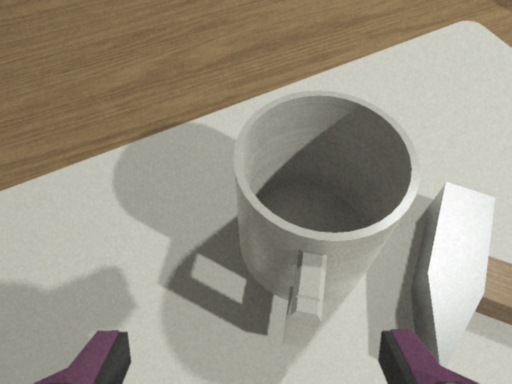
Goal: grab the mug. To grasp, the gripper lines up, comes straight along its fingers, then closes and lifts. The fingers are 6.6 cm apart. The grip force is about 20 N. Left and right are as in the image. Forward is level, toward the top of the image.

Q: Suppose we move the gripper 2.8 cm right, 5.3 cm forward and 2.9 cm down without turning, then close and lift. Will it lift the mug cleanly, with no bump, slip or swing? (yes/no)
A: no
